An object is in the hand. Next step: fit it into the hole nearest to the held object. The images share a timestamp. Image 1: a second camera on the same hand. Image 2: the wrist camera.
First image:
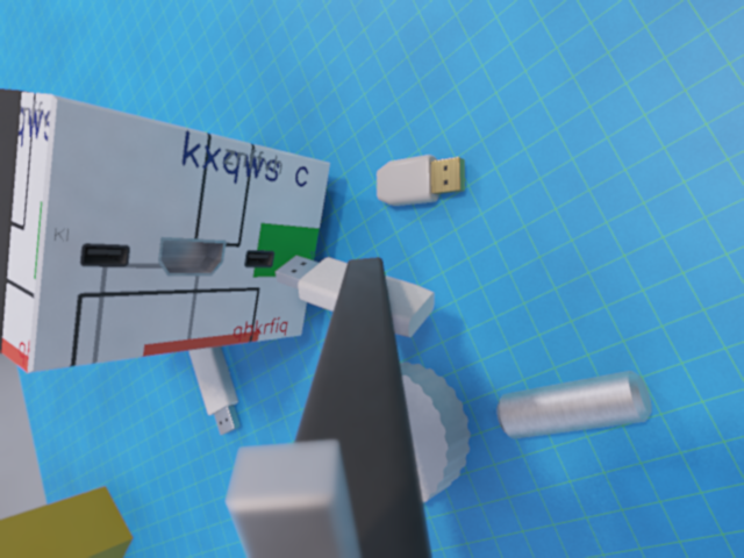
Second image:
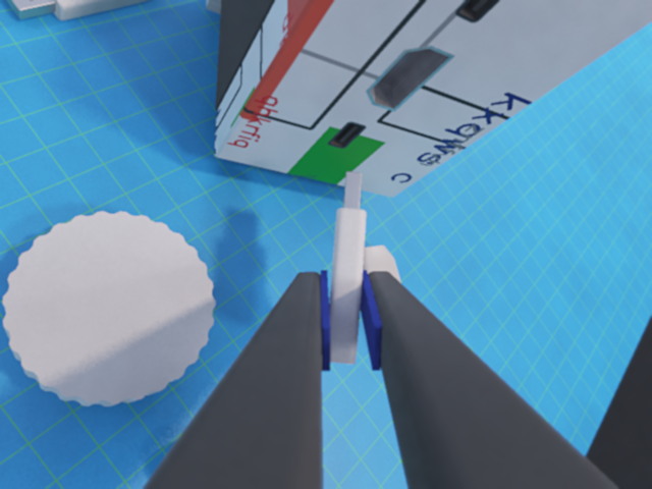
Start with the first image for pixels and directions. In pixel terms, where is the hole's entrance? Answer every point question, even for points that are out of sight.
(259, 259)
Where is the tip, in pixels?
(286, 268)
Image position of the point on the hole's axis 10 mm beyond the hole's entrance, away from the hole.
(278, 264)
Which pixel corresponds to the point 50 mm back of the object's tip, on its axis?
(412, 311)
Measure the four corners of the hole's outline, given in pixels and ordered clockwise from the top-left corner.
(247, 252), (273, 252), (271, 265), (245, 265)
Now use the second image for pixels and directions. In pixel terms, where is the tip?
(353, 179)
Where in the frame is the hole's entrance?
(346, 135)
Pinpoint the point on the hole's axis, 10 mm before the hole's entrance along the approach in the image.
(348, 163)
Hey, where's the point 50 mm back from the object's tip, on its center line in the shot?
(340, 350)
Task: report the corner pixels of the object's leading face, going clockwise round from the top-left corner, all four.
(346, 171), (362, 172), (359, 187), (344, 186)
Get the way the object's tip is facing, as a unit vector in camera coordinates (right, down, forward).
[0.08, -0.97, 0.24]
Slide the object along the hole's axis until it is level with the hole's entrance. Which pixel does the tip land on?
(350, 132)
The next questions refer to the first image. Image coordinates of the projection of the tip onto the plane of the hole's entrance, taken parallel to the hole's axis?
(255, 258)
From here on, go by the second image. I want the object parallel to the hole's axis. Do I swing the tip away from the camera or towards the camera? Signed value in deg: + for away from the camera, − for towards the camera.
+6
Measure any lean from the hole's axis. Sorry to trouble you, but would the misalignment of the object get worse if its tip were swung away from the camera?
No
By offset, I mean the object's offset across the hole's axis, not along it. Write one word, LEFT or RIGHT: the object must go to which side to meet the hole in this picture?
LEFT
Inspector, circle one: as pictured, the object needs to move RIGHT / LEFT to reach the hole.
Left
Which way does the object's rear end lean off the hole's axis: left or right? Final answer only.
left
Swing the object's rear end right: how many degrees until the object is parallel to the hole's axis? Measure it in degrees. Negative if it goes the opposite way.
+7
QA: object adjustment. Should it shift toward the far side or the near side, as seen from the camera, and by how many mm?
Far side, 1.7 mm
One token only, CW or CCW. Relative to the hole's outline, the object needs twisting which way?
CW
